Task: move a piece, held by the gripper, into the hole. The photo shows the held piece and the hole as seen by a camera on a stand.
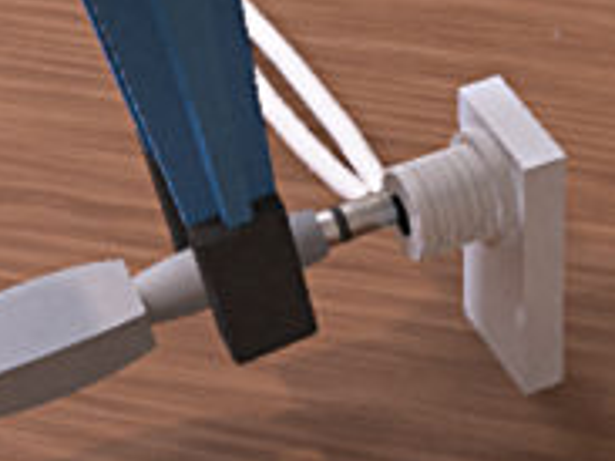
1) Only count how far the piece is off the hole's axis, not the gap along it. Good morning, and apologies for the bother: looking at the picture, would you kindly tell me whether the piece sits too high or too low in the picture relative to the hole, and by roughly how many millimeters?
Too high, by 2 mm
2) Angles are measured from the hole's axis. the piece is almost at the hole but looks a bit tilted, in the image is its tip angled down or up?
its tip is angled up.
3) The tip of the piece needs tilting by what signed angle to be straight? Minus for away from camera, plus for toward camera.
-8°
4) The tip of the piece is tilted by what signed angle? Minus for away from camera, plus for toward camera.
+8°
